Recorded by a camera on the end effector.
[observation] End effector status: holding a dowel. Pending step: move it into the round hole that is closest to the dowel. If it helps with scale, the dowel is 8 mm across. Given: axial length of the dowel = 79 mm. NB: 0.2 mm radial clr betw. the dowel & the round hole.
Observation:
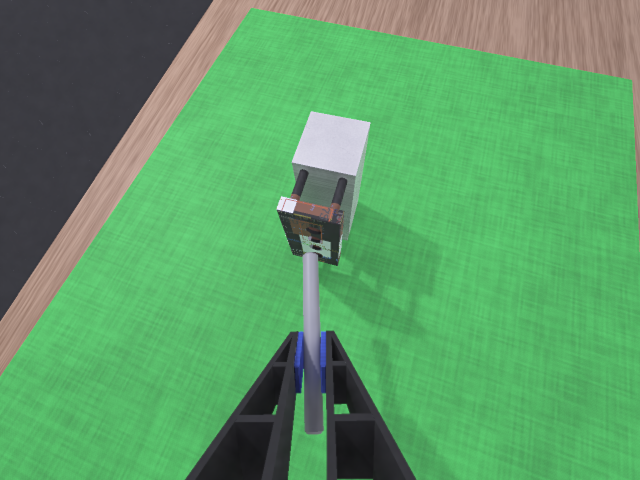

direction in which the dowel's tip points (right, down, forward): [-0.04, -0.90, 0.43]
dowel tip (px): (310, 254)
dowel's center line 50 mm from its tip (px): (312, 356)
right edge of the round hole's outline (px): (321, 233)
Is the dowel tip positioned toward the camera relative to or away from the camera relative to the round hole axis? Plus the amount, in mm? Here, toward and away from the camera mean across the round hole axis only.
away, 2 mm
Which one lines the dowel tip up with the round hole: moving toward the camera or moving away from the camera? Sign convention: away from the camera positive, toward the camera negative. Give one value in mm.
-2
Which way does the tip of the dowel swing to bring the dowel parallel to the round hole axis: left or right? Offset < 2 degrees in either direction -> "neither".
right
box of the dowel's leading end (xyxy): [304, 252, 315, 256]
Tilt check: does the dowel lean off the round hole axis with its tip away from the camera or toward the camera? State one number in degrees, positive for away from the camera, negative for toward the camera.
7
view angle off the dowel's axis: 66 degrees
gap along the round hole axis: 12 mm
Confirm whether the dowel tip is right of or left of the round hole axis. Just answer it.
right
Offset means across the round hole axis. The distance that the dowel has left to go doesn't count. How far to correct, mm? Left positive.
2 mm
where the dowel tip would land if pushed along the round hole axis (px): (316, 233)
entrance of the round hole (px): (313, 230)
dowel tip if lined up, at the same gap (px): (306, 252)
